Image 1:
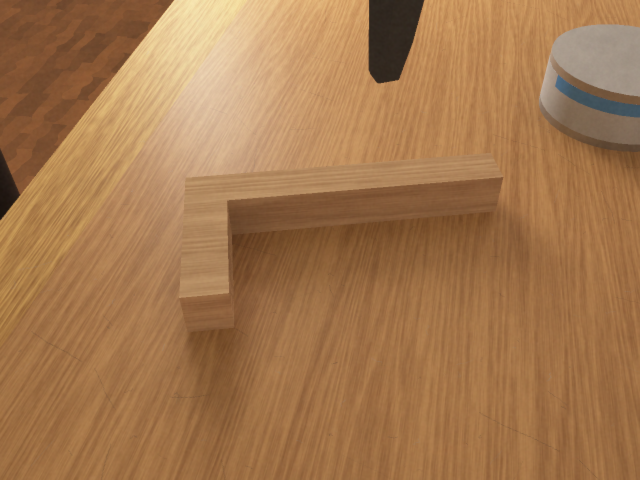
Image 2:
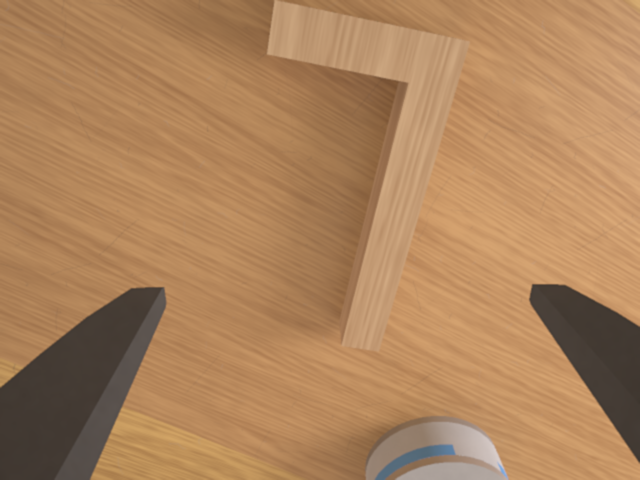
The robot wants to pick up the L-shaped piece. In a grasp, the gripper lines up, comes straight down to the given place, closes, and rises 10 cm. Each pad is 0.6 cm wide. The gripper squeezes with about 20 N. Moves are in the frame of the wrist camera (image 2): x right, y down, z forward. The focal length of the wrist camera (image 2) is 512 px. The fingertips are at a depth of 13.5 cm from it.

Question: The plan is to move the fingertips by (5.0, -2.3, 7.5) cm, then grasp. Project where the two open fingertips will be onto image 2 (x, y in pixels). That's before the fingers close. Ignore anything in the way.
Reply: (344, 220) and (577, 218)

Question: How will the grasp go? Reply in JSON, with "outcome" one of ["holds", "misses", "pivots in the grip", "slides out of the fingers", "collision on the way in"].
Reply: {"outcome": "misses"}

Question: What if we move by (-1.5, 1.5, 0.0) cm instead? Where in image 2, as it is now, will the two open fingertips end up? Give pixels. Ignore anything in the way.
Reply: (107, 351) and (473, 347)
